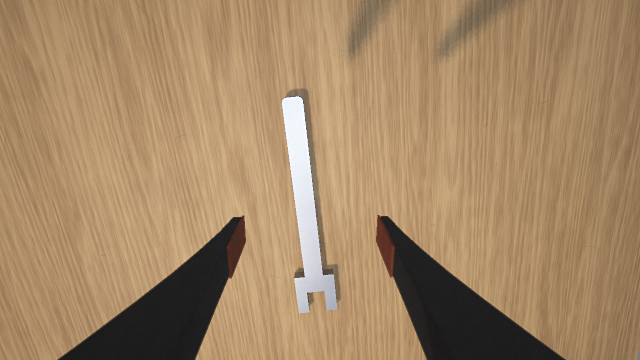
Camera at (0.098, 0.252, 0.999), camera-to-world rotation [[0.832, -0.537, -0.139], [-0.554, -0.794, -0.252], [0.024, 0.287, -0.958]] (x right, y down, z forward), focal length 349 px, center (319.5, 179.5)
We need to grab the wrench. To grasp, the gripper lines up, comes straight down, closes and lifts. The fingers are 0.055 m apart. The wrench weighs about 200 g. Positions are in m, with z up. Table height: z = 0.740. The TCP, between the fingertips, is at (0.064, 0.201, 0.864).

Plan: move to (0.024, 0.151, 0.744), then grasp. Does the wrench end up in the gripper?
Yes

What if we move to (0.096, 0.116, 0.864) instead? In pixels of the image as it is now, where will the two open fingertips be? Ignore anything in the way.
(412, 331) and (528, 330)

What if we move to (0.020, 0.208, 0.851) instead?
(165, 253) and (284, 252)

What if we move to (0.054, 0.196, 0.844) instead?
(242, 230) and (357, 229)

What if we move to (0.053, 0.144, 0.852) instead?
(301, 317) and (411, 316)

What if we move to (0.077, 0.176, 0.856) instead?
(305, 247) and (426, 247)

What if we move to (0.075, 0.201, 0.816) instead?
(277, 180) and (378, 180)

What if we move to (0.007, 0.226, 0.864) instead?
(101, 253) and (232, 252)

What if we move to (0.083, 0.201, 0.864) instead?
(282, 204) and (416, 204)
